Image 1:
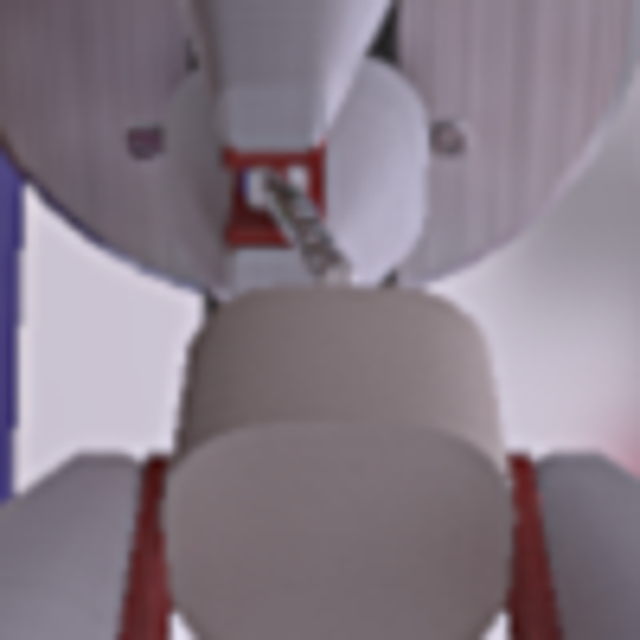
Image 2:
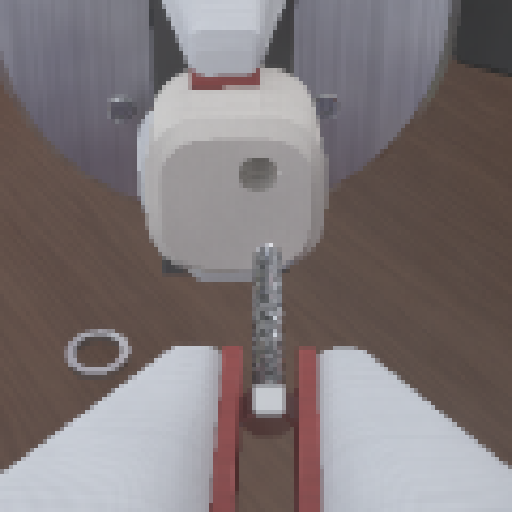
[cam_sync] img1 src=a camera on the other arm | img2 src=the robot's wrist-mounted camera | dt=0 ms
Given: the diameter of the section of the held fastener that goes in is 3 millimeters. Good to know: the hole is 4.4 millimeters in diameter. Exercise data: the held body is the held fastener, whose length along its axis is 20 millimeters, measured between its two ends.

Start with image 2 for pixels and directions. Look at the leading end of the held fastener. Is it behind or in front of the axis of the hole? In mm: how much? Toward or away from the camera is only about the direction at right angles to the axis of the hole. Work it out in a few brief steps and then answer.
Image 2: tip at (267, 253), hole at (258, 174)
Image 1: tip at (339, 283), hole at (398, 368)
Let g be the gap along the axis, d the offset away from image 2's camera, and s the offset to the right in image 2
s ≈ 0.2 mm
In image 2 it looks 8.2 mm out along the axis: 0.48 g + 0.88 d = 8.2
In image 1 it looks -3.9 mm across the axis (right is positive): -0.99 d + 0.16 s = -3.9
Solving: g = 9.8 mm, d = 4.0 mm
So: 4.0 mm behind

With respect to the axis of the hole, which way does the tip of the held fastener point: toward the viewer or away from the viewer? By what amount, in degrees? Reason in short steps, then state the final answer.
If it were straight, the held fastener would be seen about 34° from end-on
It's seen about 51° from end-on
Its rear end leans 51 - 34 = 17° away from the viewer, so its tip points toward the viewer
So: 17° toward

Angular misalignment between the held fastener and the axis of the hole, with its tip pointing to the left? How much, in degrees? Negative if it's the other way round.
-4
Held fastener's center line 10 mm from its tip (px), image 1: (301, 223)
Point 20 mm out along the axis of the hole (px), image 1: (388, 220)
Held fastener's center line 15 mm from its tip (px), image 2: (268, 377)
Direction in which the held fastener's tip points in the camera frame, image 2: [-0.02, -0.76, 0.65]
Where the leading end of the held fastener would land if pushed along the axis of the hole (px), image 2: (263, 205)
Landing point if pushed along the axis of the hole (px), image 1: (339, 362)
